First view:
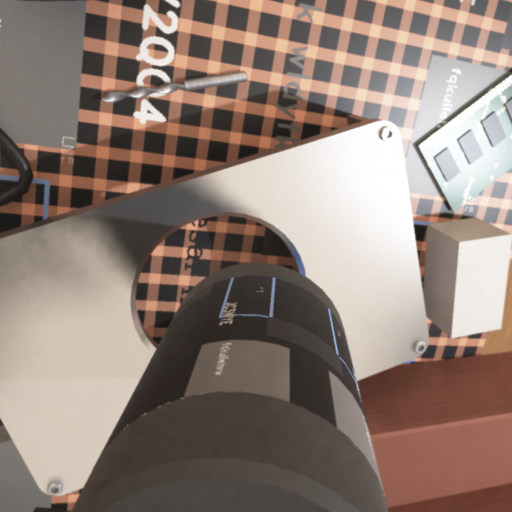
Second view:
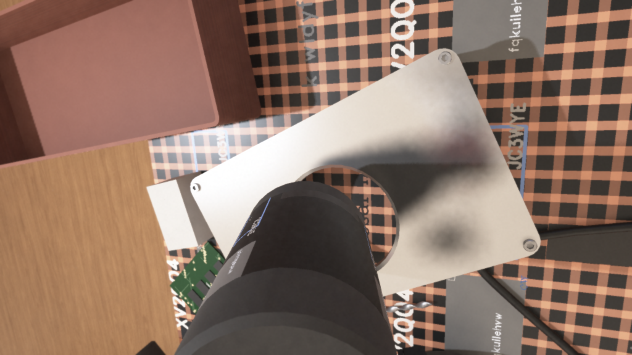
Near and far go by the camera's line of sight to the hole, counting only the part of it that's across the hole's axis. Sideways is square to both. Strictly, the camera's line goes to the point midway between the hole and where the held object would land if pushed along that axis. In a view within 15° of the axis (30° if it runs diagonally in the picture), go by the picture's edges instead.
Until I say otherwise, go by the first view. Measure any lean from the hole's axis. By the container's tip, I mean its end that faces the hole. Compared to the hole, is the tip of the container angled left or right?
Right.
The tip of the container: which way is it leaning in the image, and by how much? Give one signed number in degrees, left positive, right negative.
-14°
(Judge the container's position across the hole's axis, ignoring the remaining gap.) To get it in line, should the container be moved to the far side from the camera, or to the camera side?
To the camera side, 6.8 mm.
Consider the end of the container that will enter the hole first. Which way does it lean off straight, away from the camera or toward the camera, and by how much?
Away from the camera, 12°
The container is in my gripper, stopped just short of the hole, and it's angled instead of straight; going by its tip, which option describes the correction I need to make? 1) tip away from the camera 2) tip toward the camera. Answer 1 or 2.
2
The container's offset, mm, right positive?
4.3 mm
